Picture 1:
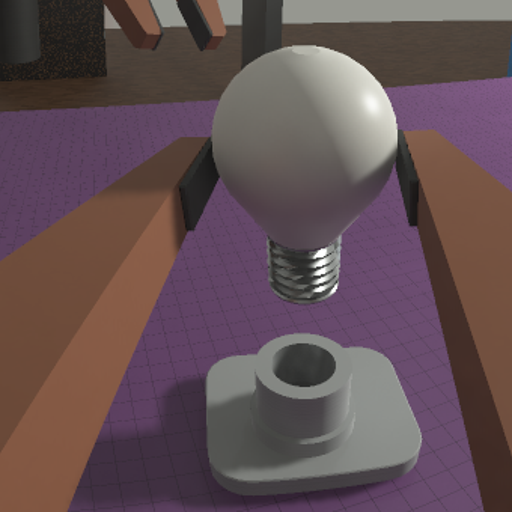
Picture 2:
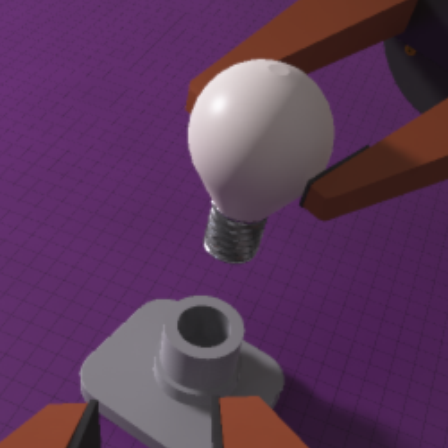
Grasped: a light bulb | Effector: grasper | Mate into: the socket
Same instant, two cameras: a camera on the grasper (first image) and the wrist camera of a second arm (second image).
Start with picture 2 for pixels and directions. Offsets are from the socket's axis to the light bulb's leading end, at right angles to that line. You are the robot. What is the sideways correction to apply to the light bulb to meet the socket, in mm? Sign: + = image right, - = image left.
-3.6 mm
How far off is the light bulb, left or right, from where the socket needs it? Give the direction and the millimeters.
3.6 mm right
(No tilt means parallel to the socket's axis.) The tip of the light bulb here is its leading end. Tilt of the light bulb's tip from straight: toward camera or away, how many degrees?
Toward, 3°
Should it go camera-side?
Yes.
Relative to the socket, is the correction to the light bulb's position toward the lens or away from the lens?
Toward the lens
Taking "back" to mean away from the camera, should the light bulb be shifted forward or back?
forward
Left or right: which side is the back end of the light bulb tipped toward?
Right
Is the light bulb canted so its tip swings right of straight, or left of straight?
Left
